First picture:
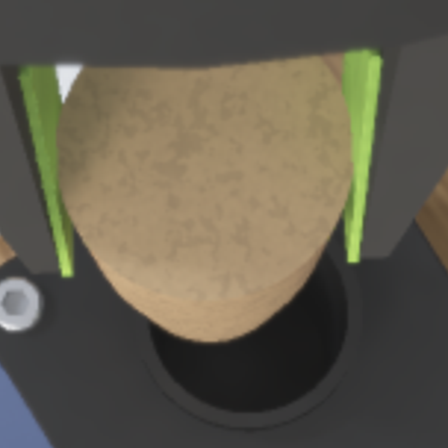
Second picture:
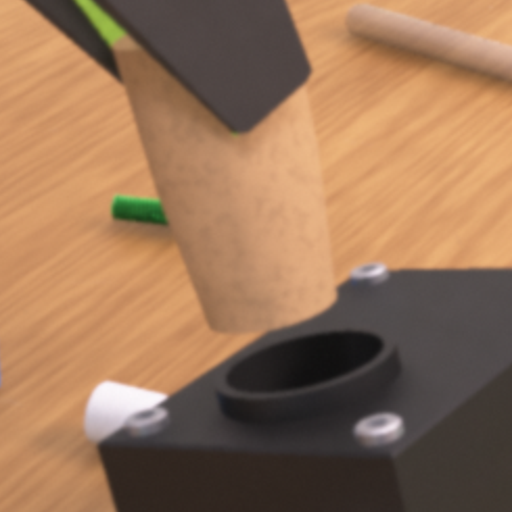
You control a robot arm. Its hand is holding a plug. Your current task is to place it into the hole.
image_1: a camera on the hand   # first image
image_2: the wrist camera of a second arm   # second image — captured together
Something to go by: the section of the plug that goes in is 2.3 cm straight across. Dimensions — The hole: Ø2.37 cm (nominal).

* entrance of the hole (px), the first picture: (248, 313)
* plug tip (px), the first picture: (209, 258)
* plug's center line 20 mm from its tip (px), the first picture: (207, 215)
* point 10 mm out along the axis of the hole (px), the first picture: (249, 297)
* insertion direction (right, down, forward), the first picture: [0.00, 0.03, 1.00]
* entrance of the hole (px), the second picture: (304, 360)
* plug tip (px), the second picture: (272, 309)
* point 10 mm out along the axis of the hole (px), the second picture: (288, 297)
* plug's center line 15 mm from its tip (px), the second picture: (247, 209)
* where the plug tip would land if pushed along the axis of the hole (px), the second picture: (289, 377)
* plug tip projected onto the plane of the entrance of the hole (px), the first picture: (210, 276)
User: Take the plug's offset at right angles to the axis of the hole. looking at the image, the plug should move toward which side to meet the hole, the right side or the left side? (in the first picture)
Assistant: the right side
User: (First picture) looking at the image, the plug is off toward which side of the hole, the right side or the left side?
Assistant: the left side
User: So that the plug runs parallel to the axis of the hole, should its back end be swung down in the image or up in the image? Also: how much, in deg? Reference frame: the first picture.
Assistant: 0°
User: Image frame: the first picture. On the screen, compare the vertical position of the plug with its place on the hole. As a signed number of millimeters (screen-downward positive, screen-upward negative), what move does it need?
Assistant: +4.3 mm
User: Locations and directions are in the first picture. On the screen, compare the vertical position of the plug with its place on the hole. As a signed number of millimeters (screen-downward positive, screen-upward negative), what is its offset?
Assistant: -4.3 mm
